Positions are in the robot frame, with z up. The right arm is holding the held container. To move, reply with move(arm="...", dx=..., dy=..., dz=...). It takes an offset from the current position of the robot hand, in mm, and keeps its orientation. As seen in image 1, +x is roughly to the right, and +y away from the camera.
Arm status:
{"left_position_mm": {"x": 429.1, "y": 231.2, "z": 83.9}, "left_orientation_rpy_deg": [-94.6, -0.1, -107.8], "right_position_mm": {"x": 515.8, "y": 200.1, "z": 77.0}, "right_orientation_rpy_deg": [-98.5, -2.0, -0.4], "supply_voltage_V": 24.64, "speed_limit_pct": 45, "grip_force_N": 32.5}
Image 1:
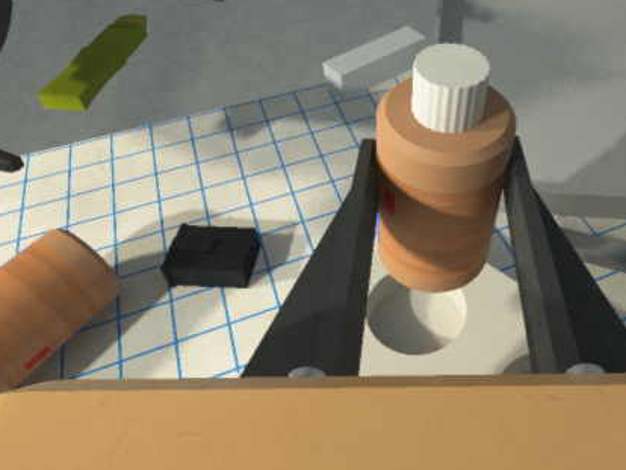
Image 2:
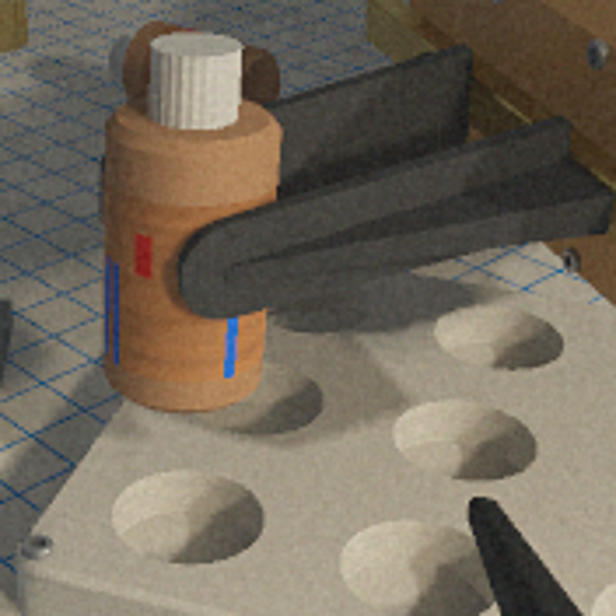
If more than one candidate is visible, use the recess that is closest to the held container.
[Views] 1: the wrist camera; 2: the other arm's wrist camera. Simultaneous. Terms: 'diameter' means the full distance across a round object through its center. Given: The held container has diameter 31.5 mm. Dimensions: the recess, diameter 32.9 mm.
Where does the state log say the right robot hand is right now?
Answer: {"x": 515.8, "y": 200.1, "z": 77.0}
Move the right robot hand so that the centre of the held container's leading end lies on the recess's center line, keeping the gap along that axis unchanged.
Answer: move(arm="right", dx=-5.1, dy=-0.3, dz=0.0)
